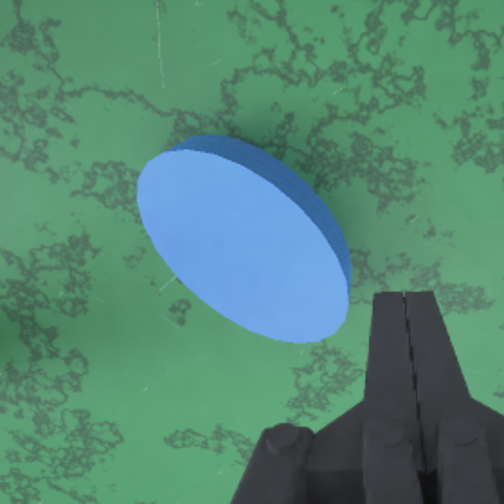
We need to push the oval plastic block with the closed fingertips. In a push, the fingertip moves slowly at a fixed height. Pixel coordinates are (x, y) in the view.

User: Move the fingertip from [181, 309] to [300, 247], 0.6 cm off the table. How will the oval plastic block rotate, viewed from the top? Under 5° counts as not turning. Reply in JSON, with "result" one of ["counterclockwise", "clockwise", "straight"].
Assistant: {"result": "counterclockwise"}
